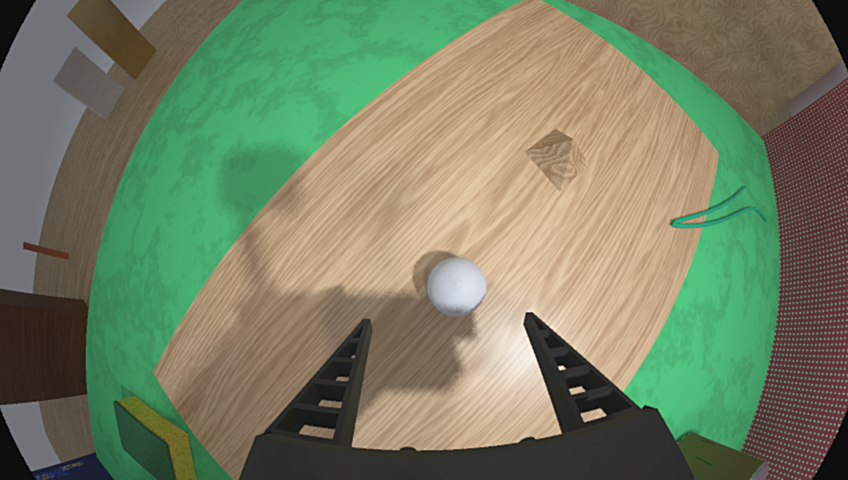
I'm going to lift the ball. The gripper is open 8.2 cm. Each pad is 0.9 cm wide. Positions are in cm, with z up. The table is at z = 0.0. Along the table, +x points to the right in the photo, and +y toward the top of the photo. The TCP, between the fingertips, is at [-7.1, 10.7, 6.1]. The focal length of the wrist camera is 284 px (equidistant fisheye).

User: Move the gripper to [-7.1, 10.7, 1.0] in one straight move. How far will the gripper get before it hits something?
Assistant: All the way

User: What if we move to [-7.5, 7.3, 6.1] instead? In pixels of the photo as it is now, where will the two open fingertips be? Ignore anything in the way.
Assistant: [366, 384] and [516, 379]

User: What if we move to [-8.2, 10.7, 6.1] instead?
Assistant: [351, 323] and [505, 319]

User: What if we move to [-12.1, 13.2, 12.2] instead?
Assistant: [220, 262] and [433, 259]

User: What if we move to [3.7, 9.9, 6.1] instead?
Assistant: [566, 333] and [663, 314]

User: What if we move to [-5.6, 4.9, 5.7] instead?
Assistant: [401, 421] and [542, 410]

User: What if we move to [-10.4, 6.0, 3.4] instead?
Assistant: [332, 387] and [458, 389]

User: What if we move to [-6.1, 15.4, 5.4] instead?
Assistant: [393, 240] and [534, 235]

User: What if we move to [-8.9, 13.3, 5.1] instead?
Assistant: [345, 276] and [487, 272]
